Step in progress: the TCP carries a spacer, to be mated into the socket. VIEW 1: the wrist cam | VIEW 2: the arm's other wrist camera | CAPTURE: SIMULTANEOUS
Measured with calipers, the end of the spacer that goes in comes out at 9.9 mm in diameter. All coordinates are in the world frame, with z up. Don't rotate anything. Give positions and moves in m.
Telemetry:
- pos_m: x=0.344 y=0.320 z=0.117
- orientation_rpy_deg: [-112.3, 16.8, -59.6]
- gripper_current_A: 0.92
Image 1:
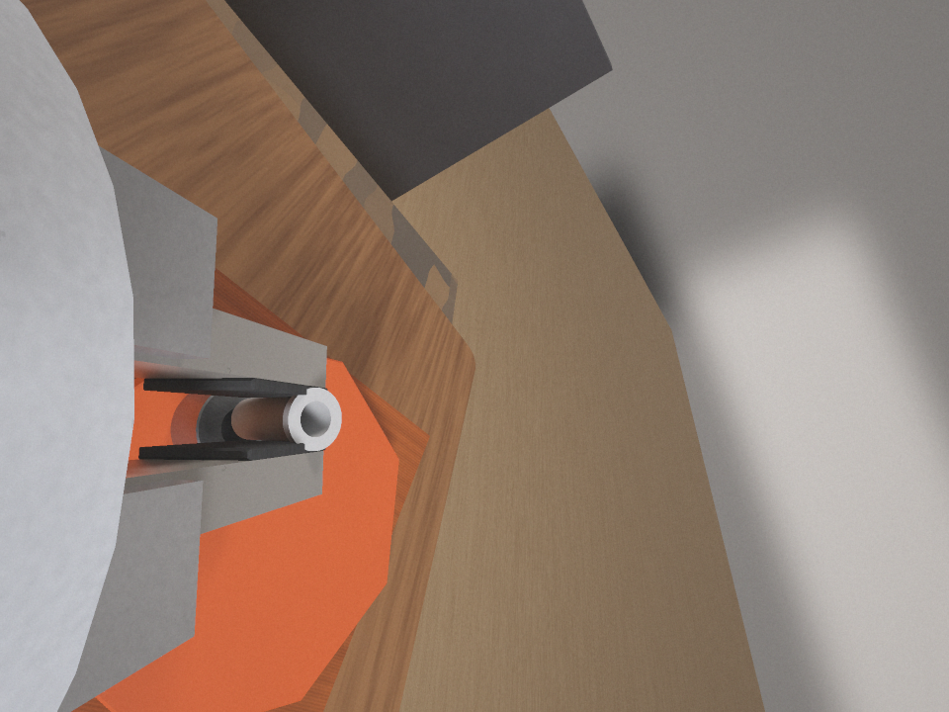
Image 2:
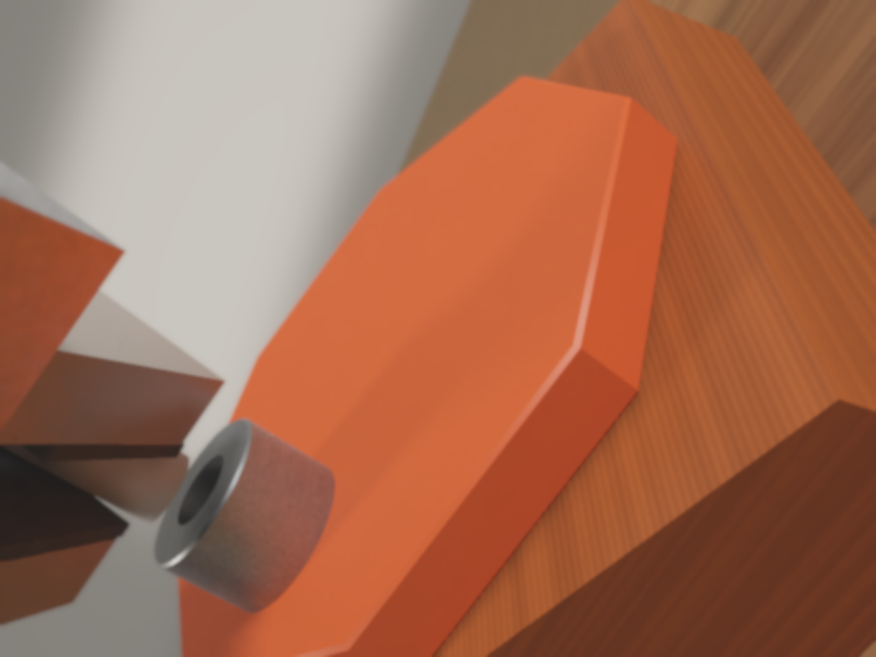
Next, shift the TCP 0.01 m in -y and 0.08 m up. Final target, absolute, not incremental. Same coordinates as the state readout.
x=0.344 y=0.310 z=0.197
